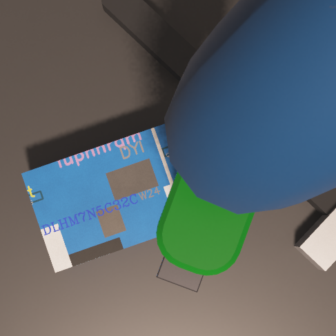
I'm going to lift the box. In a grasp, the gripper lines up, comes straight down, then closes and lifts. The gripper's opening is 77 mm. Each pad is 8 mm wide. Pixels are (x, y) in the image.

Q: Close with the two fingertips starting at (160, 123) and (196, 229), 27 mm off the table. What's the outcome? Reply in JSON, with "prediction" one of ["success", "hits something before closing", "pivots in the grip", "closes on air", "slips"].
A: {"prediction": "success"}
